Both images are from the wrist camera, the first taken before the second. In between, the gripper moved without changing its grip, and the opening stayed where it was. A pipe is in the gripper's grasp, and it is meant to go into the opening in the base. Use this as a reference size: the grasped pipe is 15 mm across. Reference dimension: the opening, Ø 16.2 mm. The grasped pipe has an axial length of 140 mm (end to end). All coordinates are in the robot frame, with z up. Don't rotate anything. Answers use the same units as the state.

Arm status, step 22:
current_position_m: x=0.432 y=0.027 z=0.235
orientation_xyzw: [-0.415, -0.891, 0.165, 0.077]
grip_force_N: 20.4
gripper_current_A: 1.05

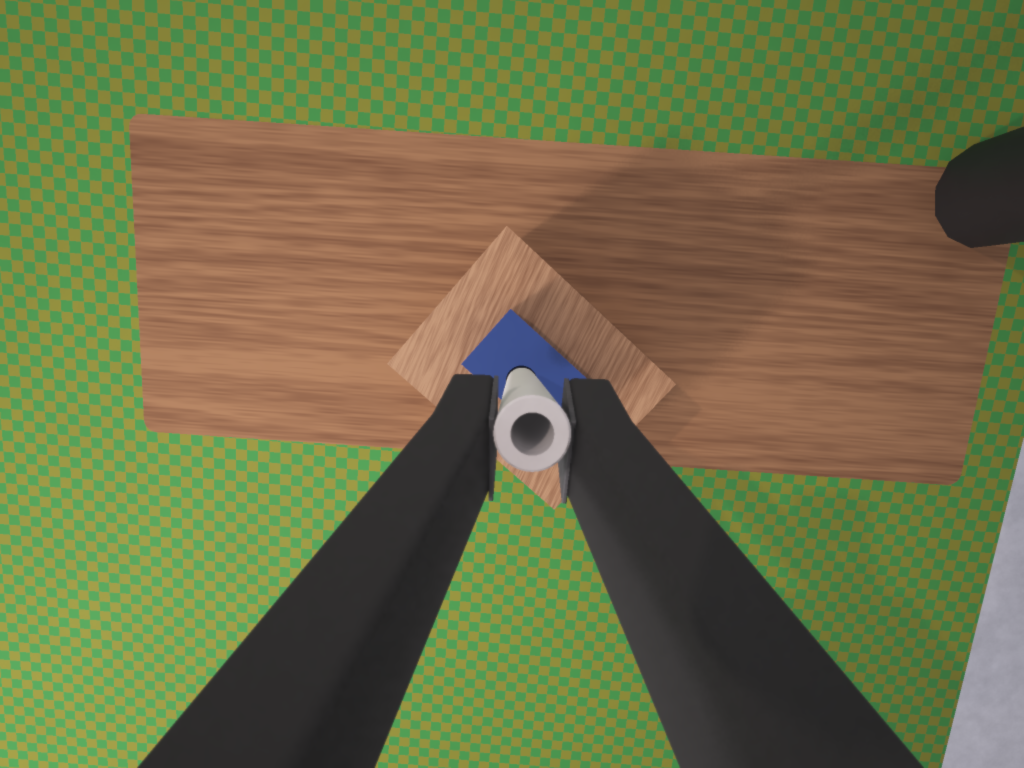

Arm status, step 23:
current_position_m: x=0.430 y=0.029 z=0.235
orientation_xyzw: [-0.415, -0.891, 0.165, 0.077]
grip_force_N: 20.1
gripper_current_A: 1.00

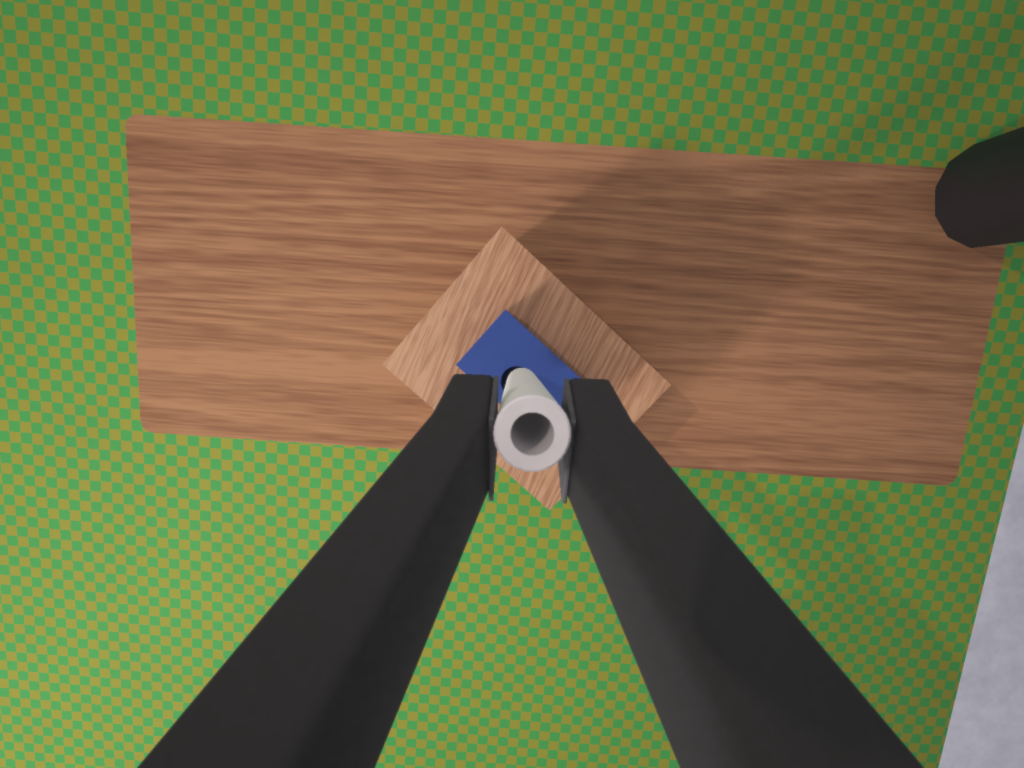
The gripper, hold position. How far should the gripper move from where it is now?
x=0.000 y=0.000 z=0.000

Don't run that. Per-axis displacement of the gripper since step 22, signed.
x=-0.002 y=0.002 z=0.000
